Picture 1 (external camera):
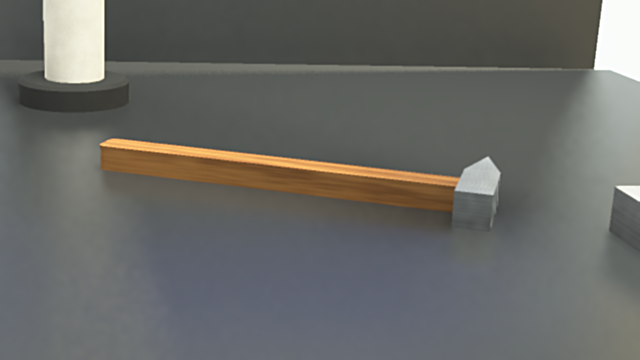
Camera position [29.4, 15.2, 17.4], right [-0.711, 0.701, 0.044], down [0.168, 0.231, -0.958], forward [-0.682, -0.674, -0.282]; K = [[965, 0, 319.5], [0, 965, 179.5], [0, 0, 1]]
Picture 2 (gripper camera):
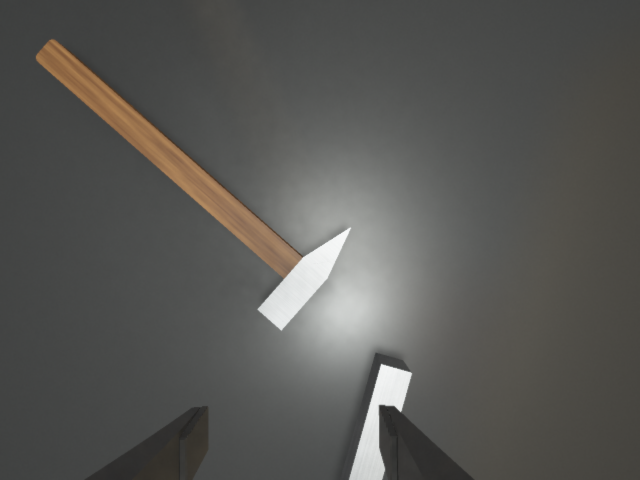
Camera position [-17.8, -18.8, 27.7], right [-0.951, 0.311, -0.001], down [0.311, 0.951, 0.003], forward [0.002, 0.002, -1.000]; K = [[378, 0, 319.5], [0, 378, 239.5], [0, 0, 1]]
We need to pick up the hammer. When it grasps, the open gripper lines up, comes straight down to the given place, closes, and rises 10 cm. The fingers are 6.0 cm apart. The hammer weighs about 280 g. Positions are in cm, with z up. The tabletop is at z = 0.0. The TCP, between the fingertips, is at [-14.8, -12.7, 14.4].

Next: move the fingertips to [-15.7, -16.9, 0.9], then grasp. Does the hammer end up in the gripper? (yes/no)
yes
